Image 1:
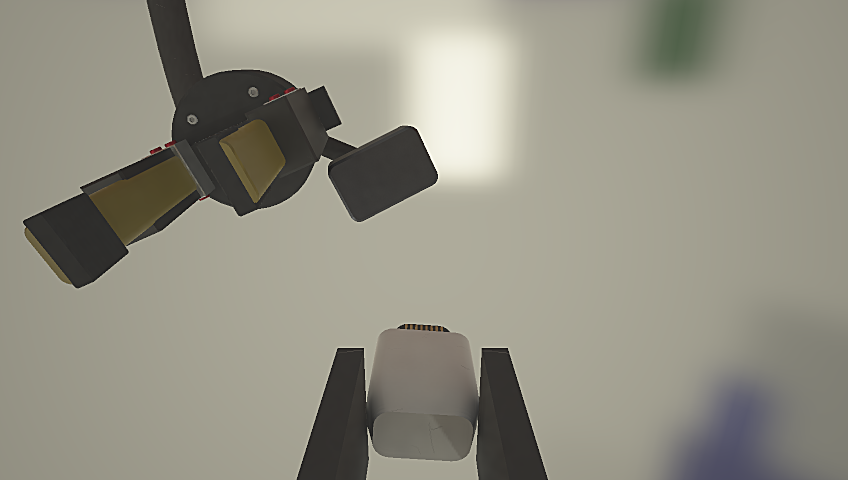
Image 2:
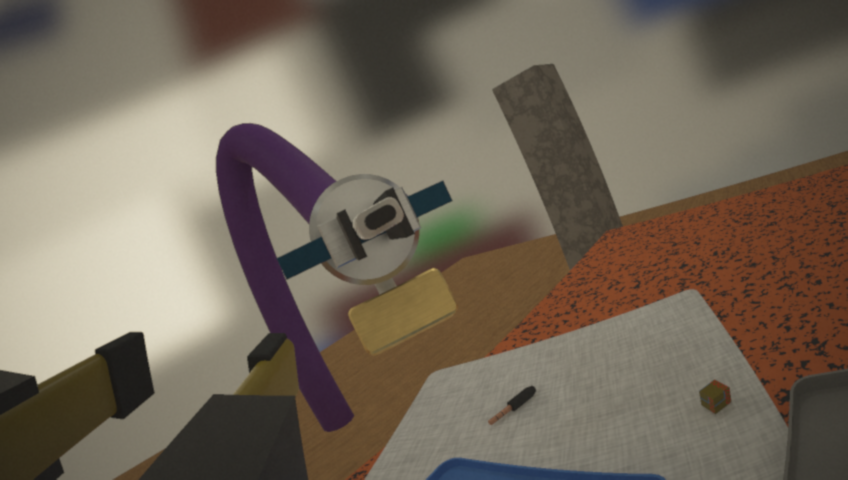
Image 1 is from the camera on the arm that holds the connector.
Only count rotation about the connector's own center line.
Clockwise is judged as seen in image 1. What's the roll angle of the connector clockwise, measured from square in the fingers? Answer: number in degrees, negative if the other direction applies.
4
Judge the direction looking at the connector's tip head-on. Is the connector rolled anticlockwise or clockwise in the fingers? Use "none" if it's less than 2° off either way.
Anticlockwise
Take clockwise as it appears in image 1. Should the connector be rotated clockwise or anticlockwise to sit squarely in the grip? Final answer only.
Anticlockwise
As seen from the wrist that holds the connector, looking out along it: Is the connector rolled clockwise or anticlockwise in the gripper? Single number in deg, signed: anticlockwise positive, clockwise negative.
-4
